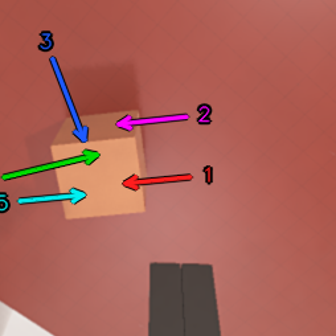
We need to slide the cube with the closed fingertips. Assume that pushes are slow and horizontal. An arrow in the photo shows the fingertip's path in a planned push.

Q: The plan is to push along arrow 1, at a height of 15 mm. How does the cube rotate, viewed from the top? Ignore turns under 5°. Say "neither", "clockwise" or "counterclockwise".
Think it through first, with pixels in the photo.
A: The push goes from [189, 177] to [125, 183].
In the photo, it goes mostly left.
The center of mass is at [103, 162]. Projected to the push's height, it's at [105, 156].
The push's line passes below the center of mass.
Pushing left, below the center of mass, turns it clockwise.
Answer: clockwise
